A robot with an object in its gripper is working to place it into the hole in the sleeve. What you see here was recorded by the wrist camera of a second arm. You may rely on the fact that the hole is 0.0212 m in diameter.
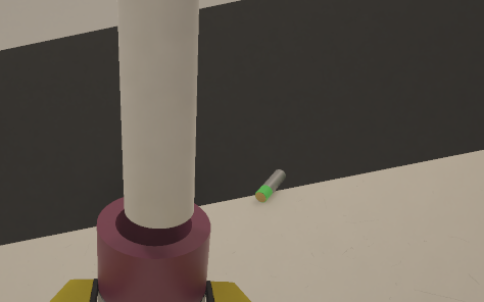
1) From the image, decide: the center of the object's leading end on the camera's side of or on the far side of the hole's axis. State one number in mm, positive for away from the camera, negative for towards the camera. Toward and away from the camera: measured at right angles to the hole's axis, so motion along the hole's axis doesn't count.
-6.9
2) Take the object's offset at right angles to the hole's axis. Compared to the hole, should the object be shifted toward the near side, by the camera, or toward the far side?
Toward the far side, 6.9 mm.
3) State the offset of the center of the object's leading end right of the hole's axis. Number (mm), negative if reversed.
1.3
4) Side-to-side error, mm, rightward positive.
1.3 mm
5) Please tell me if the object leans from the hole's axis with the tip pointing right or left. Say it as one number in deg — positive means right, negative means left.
2
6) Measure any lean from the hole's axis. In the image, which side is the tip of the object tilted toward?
Right
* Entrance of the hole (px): [153, 222]
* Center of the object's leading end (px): [159, 208]
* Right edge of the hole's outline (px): [192, 223]
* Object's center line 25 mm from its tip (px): [158, 118]
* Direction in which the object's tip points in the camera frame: [0.01, 0.93, 0.37]
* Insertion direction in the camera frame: [-0.03, 0.93, 0.37]
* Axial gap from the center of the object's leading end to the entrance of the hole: 9.1 mm
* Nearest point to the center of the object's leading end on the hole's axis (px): [154, 193]
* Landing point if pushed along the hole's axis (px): [158, 237]
